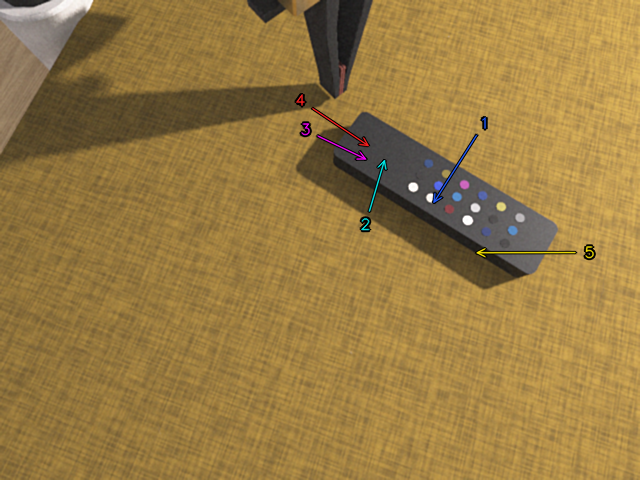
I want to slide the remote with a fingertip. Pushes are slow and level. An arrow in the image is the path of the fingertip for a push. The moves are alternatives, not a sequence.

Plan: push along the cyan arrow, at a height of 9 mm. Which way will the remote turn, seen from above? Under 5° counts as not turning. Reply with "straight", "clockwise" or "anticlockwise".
clockwise

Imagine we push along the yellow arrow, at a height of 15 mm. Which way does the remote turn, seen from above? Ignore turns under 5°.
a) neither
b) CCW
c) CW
c
